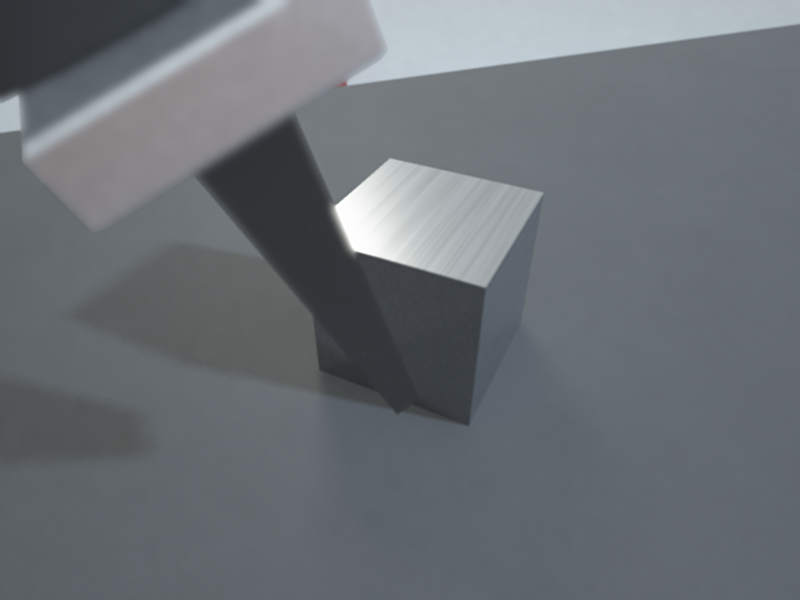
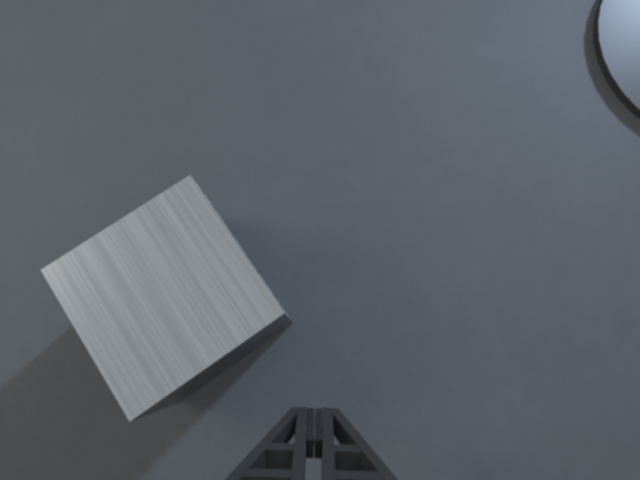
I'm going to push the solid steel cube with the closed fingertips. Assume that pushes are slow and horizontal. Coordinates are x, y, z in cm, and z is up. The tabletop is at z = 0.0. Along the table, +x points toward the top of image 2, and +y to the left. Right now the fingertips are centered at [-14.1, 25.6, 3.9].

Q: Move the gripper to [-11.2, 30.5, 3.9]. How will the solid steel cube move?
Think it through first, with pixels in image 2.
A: The push goes from [314, 416] to [149, 312].
In image 2, it goes mostly left.
The center of mass is at [184, 300]. Projected to the push's height, it's at [172, 295].
The push's line passes below the center of mass.
Pushing left, below the center of mass, turns it clockwise.
Answer: It slides, and turns clockwise by about 30° (seen from above).
